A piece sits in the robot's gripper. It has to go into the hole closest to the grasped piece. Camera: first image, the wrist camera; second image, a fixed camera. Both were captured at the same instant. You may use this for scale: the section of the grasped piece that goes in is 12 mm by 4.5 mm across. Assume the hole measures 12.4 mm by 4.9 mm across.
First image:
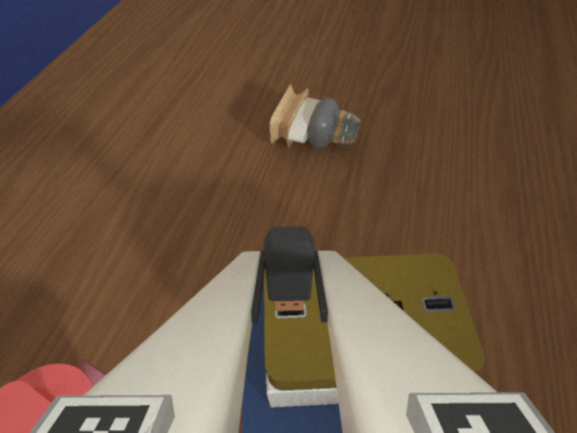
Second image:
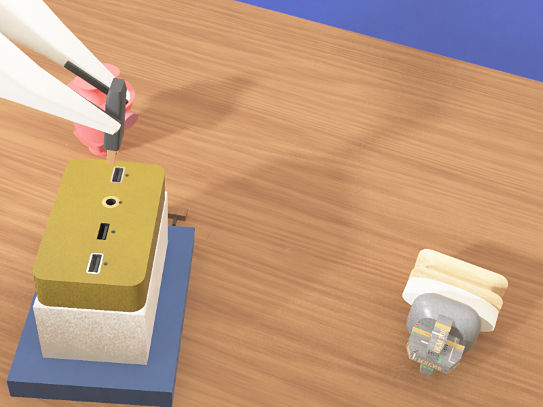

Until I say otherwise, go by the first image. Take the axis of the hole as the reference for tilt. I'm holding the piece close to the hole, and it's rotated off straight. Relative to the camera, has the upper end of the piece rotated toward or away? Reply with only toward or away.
away
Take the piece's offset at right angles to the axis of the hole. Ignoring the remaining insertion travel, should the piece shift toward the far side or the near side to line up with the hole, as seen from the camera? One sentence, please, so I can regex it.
It should shift toward the far side.
